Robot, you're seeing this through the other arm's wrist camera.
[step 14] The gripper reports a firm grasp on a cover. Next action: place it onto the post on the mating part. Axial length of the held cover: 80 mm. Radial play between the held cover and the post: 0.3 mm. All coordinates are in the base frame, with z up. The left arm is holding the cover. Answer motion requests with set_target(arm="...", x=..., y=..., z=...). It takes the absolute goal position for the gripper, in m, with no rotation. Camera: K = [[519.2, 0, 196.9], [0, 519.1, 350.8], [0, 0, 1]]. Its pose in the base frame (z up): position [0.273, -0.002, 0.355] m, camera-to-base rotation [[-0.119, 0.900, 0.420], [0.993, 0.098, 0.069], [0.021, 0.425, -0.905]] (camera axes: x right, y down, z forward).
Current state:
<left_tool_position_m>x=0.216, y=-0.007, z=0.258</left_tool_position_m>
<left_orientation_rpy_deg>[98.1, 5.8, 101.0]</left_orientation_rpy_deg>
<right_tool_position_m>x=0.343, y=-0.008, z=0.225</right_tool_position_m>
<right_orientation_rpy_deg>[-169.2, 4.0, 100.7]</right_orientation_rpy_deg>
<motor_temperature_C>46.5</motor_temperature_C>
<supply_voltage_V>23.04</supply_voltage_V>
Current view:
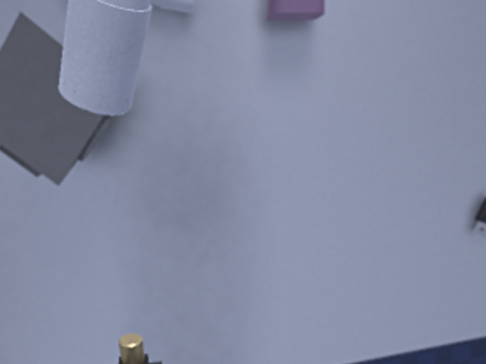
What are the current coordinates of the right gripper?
x=0.343, y=-0.008, z=0.225
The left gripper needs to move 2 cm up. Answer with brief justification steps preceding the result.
Now at x=0.216, y=-0.007, z=0.258
Move by x=0.000, y=0.000, z=0.020
x: 0.216 + 0.000 = 0.216
y: -0.007 + 0.000 = -0.007
z: 0.258 + 0.020 = 0.278
Final answer: set_target(arm="left", x=0.216, y=-0.007, z=0.278)
